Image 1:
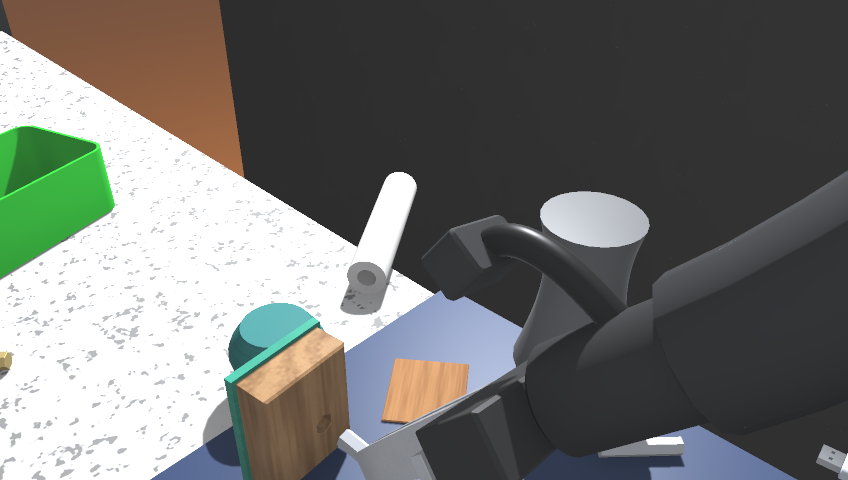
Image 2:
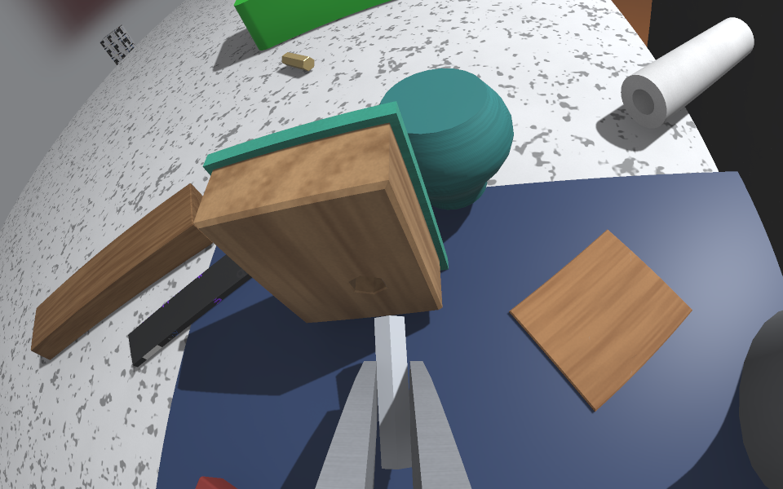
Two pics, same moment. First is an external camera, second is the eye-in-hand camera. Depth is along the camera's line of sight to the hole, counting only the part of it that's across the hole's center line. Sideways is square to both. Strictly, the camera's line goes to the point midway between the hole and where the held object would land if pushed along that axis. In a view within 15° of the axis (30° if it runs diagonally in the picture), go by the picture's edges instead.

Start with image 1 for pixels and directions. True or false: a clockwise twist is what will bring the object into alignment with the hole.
False

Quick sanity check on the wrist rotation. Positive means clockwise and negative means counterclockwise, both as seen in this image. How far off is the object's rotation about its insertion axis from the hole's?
16°

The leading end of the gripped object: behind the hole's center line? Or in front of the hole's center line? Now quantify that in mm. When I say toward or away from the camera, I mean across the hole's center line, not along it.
Behind, 9 mm

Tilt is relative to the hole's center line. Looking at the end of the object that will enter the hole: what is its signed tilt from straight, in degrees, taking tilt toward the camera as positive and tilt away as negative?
9°
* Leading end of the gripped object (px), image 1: [343, 437]
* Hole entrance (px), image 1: [324, 424]
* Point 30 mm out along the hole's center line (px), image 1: [367, 452]
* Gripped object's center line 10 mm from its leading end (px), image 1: [357, 448]
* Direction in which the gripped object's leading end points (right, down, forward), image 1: [-0.77, -0.49, 0.40]
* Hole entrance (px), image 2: [367, 285]
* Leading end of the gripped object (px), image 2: [389, 319]
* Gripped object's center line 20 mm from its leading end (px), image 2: [392, 383]
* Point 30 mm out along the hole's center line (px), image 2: [364, 381]
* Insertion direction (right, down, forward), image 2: [0.00, -0.84, 0.55]
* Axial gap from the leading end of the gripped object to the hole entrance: 8 mm
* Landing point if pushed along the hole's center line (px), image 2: [389, 294]
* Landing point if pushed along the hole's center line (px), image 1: [331, 429]

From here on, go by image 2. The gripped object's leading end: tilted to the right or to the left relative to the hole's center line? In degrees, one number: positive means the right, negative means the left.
-4

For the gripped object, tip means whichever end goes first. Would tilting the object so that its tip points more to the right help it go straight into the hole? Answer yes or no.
yes
